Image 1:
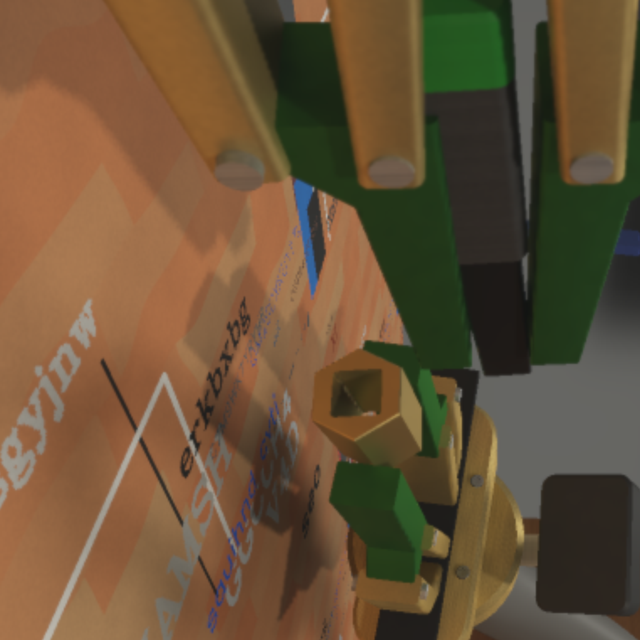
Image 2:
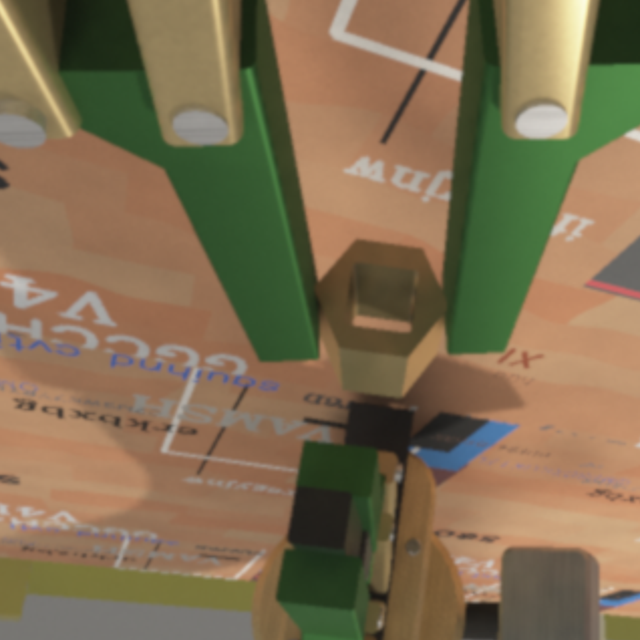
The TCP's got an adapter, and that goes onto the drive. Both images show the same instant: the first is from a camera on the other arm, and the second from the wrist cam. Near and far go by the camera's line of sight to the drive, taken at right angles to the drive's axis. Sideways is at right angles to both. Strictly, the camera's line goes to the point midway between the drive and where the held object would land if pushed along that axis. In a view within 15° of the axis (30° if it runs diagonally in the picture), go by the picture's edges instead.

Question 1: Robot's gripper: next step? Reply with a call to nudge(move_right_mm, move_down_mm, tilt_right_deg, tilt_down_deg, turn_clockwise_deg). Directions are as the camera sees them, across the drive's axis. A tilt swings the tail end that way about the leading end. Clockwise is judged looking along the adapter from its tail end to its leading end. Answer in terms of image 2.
nudge(-9.0, 29.1, -2, 0, 0)
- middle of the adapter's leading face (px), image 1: [356, 392]
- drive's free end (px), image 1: [506, 353]
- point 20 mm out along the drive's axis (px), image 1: [513, 389]
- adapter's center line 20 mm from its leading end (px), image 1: [380, 427]
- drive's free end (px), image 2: [319, 517]
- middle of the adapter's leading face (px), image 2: [379, 346]
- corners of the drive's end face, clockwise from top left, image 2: [295, 485], [352, 492], [344, 550], [285, 542]
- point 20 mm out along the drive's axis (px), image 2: [307, 498]
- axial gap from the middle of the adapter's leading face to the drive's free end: 1.9 mm
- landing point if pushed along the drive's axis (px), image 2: [379, 349]
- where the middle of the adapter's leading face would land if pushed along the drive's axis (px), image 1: [354, 389]
